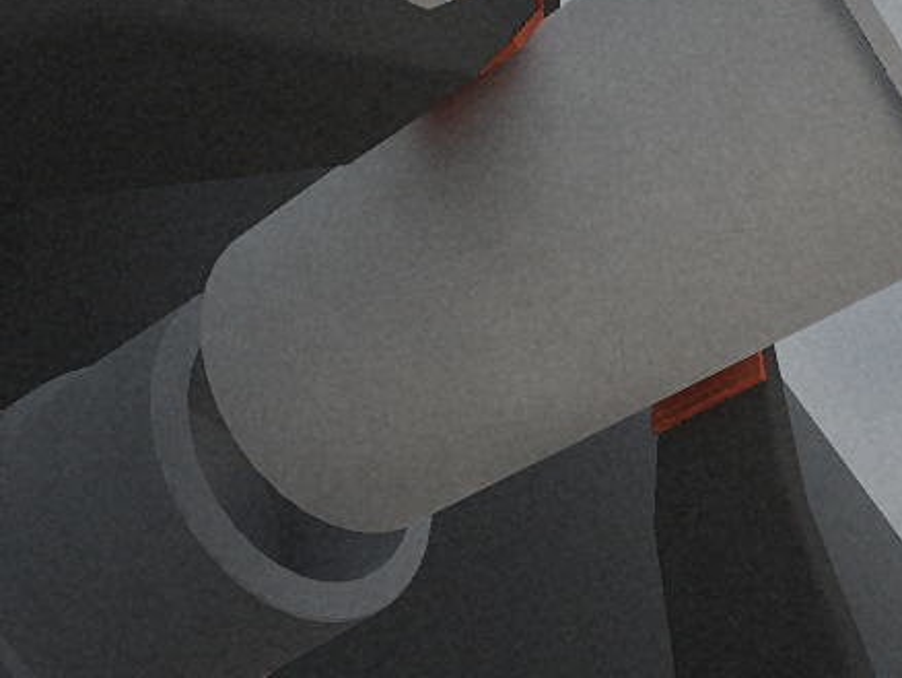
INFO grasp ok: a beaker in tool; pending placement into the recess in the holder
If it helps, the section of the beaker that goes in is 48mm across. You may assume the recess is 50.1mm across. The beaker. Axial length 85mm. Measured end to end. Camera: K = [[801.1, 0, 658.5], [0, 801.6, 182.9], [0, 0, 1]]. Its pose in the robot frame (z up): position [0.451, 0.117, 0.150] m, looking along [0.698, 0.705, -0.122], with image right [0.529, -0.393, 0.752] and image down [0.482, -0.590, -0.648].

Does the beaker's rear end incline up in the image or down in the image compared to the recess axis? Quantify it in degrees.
down, 1 deg

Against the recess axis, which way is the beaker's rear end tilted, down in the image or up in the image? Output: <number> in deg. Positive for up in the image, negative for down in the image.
-1

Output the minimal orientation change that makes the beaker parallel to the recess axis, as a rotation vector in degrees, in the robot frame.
[-4, 3, 1]

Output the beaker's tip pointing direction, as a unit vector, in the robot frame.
[-0.03, 0.20, -0.98]

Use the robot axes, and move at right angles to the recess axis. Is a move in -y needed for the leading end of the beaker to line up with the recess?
no

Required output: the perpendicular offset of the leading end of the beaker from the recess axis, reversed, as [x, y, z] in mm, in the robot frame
[18.1, 8.3, -0.5]

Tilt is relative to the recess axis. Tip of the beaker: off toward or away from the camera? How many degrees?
Away, 5°

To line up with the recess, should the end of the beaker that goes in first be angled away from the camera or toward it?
toward

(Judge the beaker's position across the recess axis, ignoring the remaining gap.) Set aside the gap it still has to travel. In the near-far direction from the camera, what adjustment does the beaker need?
Move it farther from the camera.

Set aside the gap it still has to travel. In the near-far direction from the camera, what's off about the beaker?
It's too near the camera.
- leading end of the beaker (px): (351, 365)
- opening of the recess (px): (315, 434)
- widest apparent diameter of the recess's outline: 293 px
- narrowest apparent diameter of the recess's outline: 199 px
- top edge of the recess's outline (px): (240, 311)
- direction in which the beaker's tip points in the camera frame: [-0.83, 0.50, 0.24]
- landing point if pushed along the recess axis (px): (222, 445)
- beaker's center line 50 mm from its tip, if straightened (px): (639, 185)
